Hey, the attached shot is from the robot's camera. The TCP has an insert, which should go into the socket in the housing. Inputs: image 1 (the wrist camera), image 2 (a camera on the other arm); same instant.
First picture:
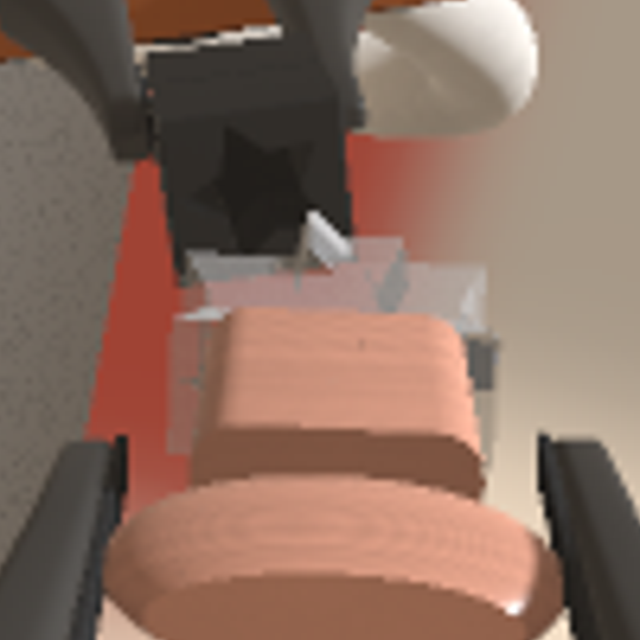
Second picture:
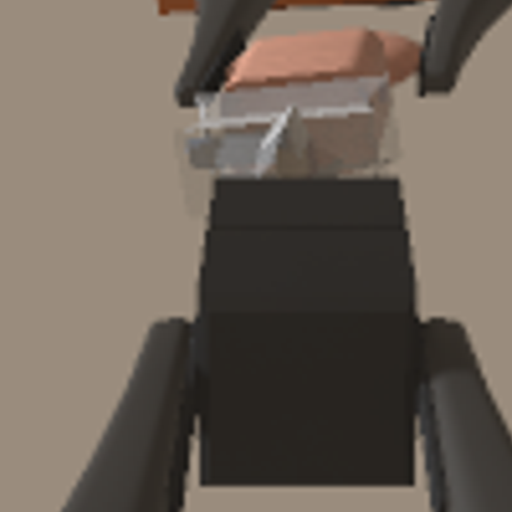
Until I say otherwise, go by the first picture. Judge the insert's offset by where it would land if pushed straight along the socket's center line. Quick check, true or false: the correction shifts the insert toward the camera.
True

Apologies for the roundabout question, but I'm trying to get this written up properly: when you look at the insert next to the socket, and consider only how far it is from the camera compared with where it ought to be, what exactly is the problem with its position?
It's too far from the camera

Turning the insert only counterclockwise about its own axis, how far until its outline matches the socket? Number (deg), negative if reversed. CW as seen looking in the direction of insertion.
9
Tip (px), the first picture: (332, 269)
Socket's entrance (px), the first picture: (258, 192)
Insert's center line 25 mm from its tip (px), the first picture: (332, 356)
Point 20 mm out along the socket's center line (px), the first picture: (275, 245)
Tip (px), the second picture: (265, 203)
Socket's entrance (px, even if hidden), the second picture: (307, 257)
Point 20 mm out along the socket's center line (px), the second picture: (307, 200)
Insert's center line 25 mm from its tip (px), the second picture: (290, 145)
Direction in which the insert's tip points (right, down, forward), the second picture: [-0.14, 0.22, -0.97]
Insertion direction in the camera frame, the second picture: [0.00, 0.22, -0.98]
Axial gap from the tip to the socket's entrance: 24.5 mm
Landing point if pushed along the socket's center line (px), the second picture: (261, 274)
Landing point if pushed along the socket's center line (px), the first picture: (306, 202)

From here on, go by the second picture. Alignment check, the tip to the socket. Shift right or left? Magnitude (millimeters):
Right, 6.0 mm
